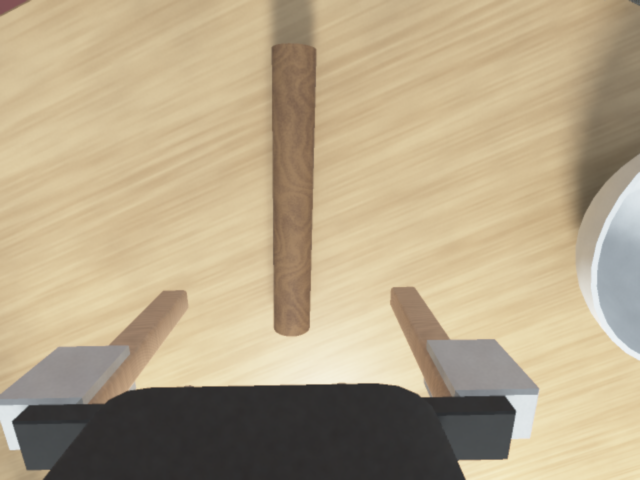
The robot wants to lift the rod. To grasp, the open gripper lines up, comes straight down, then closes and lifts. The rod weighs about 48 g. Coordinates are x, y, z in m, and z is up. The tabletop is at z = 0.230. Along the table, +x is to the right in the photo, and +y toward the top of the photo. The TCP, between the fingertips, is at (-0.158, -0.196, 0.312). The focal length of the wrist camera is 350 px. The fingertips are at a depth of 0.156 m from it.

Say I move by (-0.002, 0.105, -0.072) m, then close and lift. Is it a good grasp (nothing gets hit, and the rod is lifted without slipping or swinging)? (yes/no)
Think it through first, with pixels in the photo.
Open fingertips: (210, 69) and (369, 68)
Their height above the table: 0.010 m
Way in: clear.
The fingers overlap it by 0.014 m from their tips.
Width at the pads: 0.023 m
Once gripped, the pads press on it head-on.
Weight: about 48 g
Center of mass: (292, 203), 0.075 m horizontally from the middle of where it's gripped
The pads can hold that.
Answer: yes

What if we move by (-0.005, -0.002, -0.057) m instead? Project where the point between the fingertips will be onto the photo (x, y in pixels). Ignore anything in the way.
(288, 259)

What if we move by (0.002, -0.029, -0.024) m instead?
(296, 326)

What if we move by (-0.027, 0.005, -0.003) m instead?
(229, 283)

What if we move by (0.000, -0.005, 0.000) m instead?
(290, 307)
